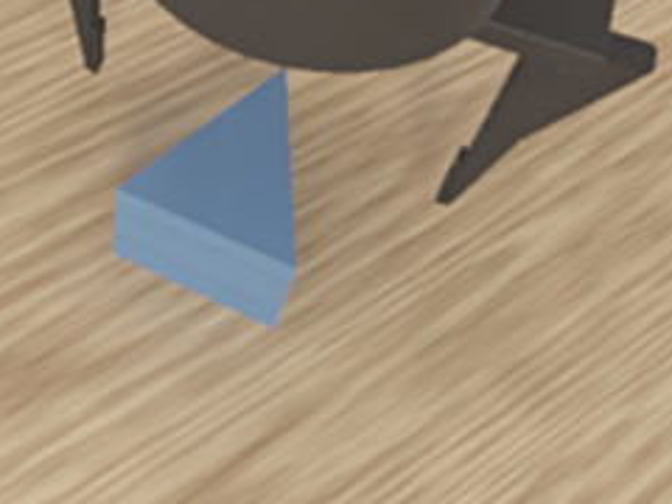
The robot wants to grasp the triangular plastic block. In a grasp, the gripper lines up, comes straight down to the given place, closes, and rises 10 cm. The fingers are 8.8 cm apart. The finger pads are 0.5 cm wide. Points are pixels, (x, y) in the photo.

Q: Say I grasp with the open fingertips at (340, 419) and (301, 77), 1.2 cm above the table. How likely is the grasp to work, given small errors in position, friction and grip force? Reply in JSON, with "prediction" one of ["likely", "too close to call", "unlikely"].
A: {"prediction": "unlikely"}
